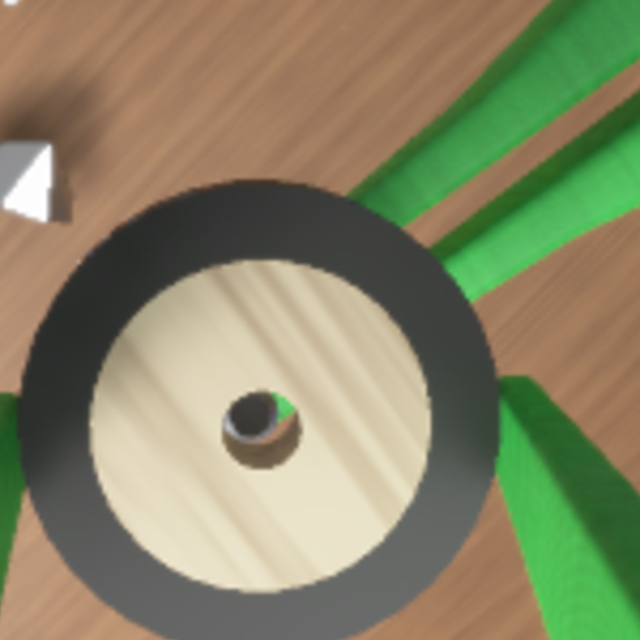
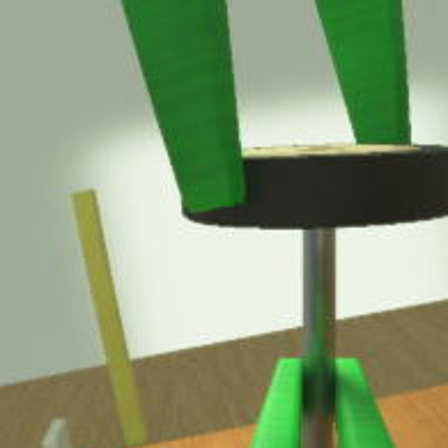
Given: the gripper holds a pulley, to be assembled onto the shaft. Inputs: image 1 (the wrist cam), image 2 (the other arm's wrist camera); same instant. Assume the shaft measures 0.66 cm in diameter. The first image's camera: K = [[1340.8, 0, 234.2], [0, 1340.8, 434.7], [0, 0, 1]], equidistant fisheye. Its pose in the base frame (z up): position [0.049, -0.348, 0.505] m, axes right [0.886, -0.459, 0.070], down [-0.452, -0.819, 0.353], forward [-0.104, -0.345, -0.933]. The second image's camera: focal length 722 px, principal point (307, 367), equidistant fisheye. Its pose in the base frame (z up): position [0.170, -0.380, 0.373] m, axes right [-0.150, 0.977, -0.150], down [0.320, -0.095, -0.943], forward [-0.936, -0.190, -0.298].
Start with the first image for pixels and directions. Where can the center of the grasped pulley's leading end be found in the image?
(256, 407)
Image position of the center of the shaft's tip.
(250, 416)
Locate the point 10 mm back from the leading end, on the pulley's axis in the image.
(261, 428)
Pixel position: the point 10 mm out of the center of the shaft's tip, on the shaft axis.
(251, 435)
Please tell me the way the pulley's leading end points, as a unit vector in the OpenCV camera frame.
[-0.03, -0.24, 0.97]
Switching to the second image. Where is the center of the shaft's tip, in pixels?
(319, 213)
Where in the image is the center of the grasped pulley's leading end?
(323, 208)
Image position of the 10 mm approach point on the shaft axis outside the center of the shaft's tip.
(319, 160)
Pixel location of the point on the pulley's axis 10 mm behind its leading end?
(321, 155)
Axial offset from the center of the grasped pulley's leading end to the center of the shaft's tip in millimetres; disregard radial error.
1.1 mm
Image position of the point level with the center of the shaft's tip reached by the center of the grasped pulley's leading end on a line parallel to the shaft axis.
(323, 214)
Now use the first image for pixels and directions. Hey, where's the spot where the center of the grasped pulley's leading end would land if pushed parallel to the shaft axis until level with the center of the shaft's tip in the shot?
(256, 405)
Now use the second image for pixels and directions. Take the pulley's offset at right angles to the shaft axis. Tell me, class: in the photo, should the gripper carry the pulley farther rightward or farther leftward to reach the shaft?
It should carry it farther leftward.
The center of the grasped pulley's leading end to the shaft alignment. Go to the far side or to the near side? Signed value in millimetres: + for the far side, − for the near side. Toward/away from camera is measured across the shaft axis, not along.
1.3
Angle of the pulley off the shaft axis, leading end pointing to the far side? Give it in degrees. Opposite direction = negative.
0.6
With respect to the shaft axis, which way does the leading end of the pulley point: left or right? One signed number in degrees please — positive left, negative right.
-2.0
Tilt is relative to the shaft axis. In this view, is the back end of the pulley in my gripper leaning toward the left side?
Yes
